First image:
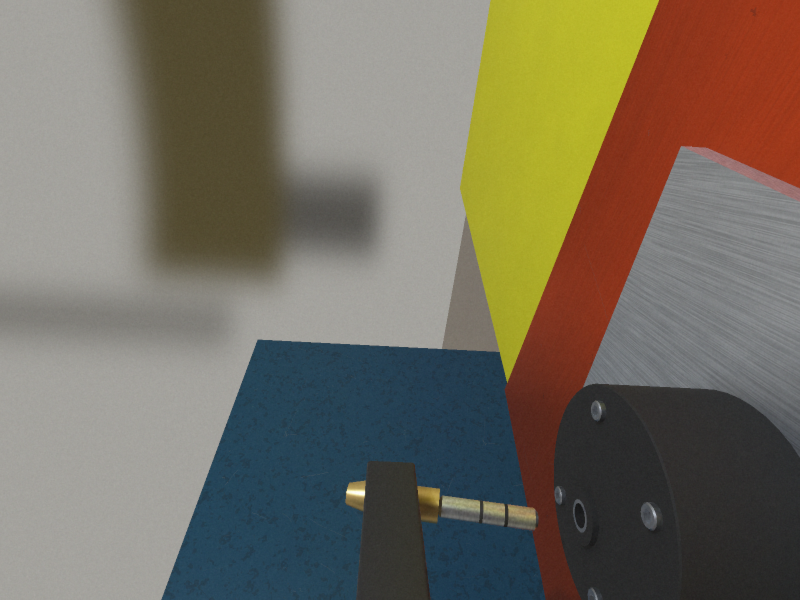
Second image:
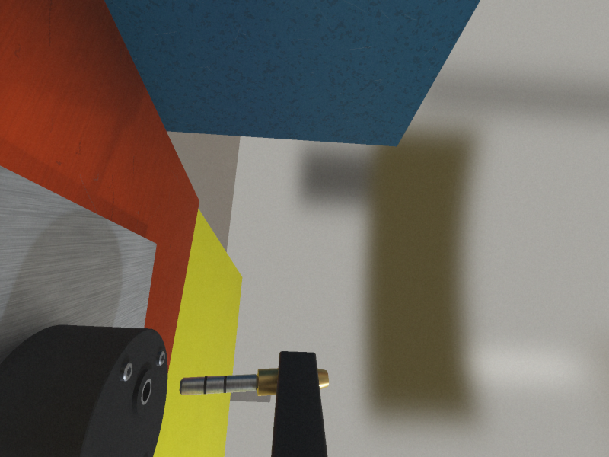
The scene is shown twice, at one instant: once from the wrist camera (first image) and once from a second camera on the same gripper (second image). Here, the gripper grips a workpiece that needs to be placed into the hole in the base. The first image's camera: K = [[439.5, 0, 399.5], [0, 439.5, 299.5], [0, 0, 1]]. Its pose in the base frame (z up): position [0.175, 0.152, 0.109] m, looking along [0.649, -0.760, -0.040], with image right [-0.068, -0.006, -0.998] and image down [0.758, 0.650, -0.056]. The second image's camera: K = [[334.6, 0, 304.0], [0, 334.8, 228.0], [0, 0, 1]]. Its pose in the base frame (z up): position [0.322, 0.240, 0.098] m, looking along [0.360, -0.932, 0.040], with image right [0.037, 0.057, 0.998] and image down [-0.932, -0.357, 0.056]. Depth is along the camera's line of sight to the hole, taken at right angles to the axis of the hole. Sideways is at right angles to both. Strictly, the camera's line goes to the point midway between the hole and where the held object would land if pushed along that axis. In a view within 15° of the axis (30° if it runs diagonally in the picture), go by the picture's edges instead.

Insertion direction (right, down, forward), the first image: [1.00, 0.06, 0.04]
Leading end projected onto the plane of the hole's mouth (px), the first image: (578, 521)
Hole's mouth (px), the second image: (146, 391)

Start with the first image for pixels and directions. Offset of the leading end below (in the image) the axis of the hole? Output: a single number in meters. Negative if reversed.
0.0015

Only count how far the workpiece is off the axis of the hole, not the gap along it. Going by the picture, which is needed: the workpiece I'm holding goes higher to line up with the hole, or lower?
higher
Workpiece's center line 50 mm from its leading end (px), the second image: (306, 379)
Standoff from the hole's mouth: 0.0128 m
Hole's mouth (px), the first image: (579, 515)

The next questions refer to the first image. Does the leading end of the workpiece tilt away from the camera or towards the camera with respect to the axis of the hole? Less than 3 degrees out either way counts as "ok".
Towards

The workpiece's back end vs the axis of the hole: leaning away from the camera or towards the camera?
Away
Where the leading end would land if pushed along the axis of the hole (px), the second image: (147, 385)
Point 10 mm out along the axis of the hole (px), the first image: (547, 514)
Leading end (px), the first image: (536, 519)
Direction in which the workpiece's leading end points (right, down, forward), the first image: [0.99, 0.09, -0.11]
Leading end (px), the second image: (180, 386)
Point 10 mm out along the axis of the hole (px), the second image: (172, 392)
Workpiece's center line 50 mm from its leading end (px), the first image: (375, 497)

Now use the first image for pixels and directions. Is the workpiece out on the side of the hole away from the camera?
Yes
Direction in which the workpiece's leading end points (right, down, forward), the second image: [-0.98, -0.03, -0.19]

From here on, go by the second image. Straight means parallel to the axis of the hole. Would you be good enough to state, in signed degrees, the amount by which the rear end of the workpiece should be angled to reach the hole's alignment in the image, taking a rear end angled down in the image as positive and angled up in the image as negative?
+5°

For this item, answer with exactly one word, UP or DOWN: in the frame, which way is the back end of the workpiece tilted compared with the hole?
UP

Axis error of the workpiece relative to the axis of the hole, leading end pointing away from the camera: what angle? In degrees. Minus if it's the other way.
-7

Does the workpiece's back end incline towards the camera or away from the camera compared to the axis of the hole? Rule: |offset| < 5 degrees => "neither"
Away
